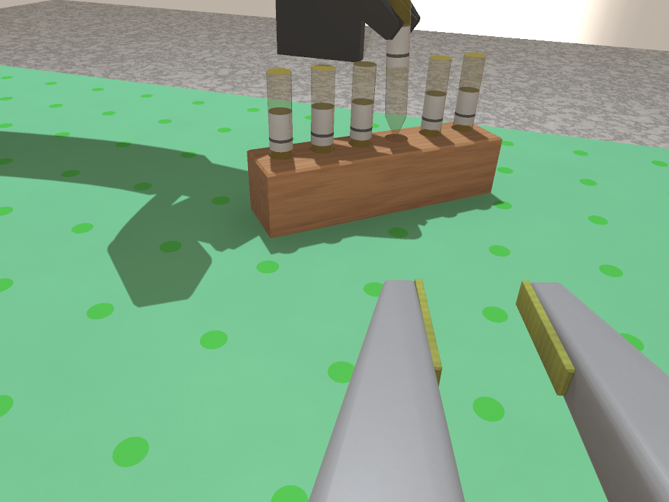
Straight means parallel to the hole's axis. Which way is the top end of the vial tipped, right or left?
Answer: It's tipped left.
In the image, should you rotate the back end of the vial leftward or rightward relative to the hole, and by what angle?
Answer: Rightward, 3.7°
